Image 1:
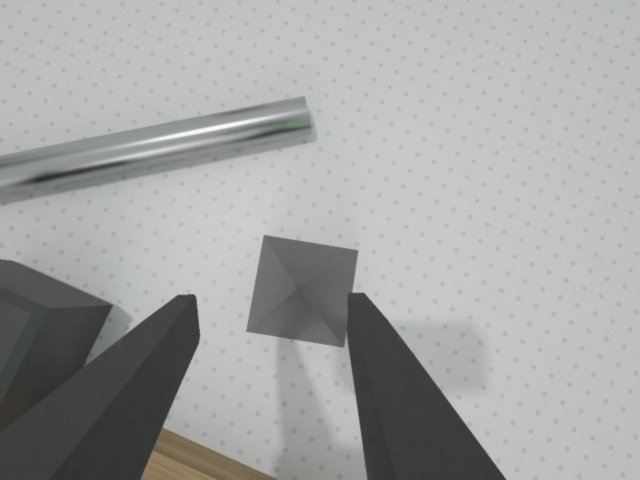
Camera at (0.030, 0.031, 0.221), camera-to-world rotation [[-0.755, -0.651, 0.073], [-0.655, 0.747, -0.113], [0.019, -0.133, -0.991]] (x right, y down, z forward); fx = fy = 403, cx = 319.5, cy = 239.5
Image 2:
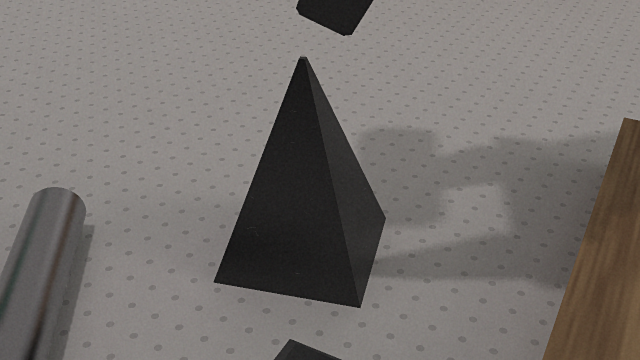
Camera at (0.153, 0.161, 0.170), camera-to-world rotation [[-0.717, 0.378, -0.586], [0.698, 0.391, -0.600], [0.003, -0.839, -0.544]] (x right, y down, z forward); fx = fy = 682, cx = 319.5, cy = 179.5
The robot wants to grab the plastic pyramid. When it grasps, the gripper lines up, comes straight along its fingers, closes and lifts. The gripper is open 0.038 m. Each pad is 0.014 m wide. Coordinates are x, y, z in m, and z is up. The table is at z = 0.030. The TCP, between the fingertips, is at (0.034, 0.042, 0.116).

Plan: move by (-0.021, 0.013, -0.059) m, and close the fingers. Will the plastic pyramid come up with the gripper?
No.

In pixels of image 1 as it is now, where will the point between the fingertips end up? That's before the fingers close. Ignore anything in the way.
(304, 369)
